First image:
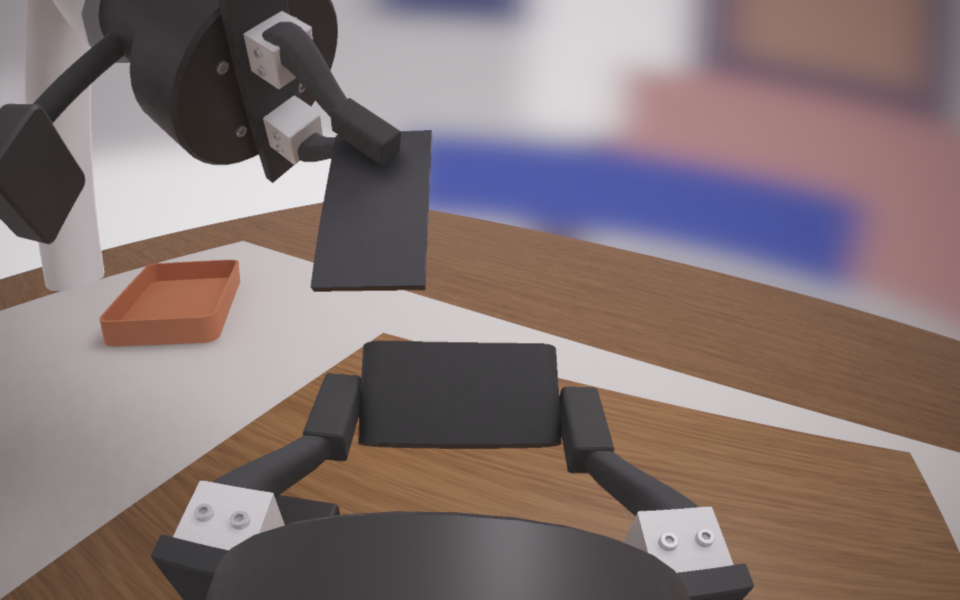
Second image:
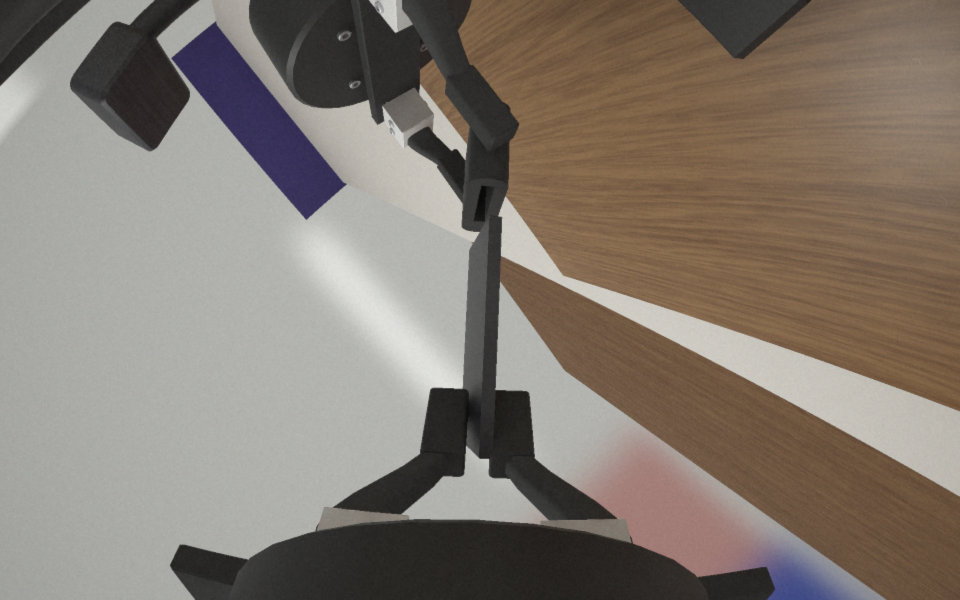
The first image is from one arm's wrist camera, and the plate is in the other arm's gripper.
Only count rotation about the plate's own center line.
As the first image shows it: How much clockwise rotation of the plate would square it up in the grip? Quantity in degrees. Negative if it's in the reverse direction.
9.6
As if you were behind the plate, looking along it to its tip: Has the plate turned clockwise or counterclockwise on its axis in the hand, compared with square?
clockwise
